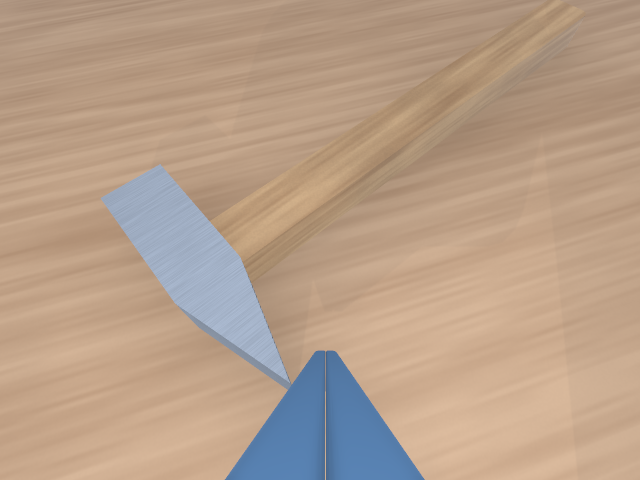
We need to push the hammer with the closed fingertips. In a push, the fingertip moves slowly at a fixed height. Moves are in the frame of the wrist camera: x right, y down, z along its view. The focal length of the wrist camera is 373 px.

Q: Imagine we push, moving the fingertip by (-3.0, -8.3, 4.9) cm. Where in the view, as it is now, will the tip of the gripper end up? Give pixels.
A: (257, 137)

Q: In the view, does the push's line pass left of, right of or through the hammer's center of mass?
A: Right of it

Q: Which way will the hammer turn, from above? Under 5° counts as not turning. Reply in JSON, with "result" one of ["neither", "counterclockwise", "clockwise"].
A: {"result": "counterclockwise"}

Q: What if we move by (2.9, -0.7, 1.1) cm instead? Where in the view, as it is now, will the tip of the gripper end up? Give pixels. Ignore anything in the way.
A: (407, 326)
